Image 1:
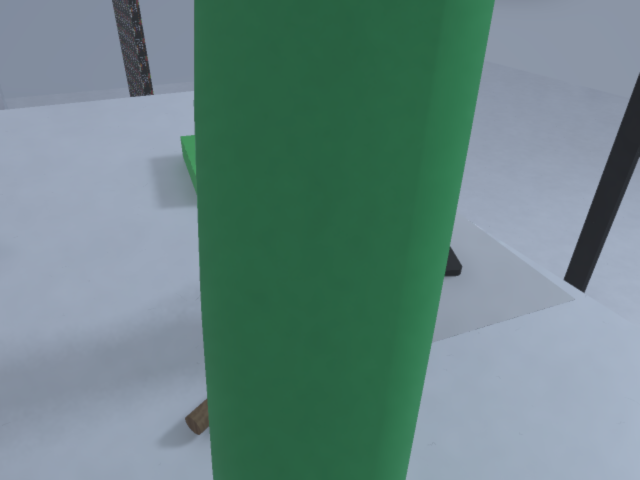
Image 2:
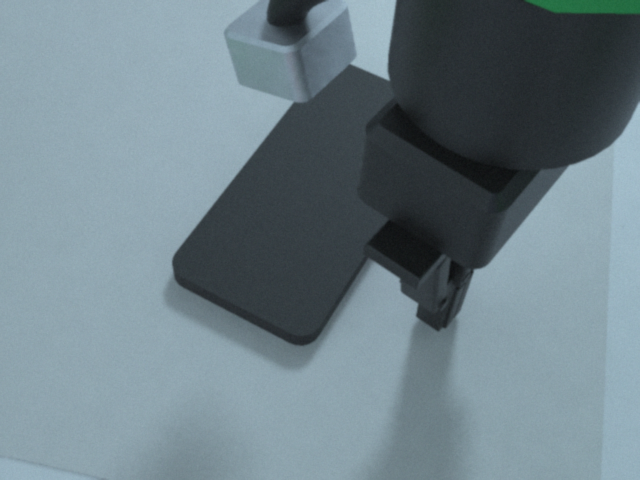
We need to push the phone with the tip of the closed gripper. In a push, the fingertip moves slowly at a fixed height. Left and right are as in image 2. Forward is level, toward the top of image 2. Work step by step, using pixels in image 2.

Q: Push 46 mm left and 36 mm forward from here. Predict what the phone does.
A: Center of mass: (320, 189)
Path: (438, 309) to (326, 234)
Looking along the push, its line passes 18 mm left of the center of mass.
Pushing on the left turns it clockwise.
Answer: It slides, and turns clockwise by about 15° (seen from above).
